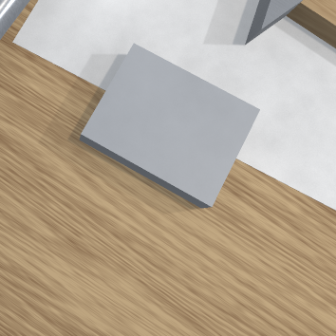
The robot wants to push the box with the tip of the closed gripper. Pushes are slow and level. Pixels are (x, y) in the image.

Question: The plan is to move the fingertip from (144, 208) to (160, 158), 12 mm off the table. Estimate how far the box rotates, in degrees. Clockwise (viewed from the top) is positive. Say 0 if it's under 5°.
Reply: 0
